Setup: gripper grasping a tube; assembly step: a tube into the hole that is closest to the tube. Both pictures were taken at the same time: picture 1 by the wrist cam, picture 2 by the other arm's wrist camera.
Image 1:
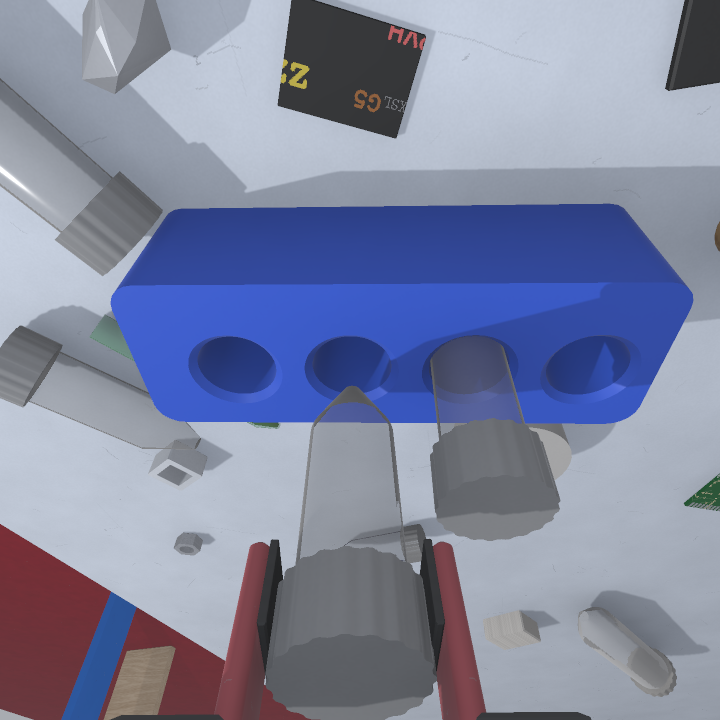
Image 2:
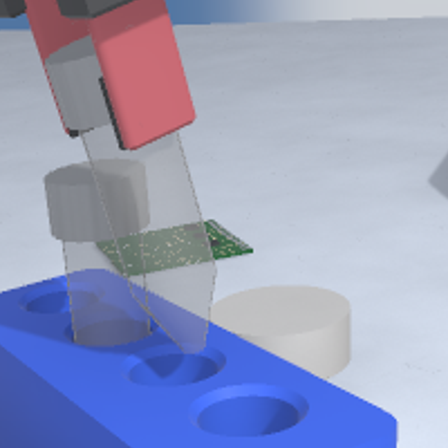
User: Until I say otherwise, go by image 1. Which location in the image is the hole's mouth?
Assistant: [351, 371]
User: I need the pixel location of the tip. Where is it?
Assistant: [352, 393]
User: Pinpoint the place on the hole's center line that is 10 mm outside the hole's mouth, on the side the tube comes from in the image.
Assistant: [350, 398]
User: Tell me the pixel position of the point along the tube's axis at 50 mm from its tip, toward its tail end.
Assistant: [351, 540]
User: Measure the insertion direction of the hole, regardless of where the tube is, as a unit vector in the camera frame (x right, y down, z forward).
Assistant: [0.03, -0.67, 0.74]
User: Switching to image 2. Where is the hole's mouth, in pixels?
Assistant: [172, 364]
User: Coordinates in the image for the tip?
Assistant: [194, 348]
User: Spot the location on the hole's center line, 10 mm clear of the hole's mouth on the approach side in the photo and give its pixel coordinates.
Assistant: [169, 325]
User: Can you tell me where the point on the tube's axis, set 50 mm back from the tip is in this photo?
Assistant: [136, 156]
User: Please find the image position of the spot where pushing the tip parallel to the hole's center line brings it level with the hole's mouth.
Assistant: [194, 357]
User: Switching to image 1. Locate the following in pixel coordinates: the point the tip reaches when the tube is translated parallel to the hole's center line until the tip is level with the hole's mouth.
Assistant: [352, 387]
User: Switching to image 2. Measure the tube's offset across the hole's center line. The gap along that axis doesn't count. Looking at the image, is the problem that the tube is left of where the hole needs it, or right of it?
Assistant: It's right of it.
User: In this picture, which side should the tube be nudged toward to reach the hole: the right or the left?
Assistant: It should be nudged toward the left.
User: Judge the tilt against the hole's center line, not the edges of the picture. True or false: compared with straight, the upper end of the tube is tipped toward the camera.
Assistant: True
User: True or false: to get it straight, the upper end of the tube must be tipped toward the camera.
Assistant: False
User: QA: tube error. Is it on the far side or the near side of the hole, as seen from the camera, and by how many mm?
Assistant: Far side, 3 mm
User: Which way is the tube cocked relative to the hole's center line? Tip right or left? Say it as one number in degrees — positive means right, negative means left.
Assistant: +11
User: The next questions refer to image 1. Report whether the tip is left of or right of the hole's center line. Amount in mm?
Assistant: 0 mm
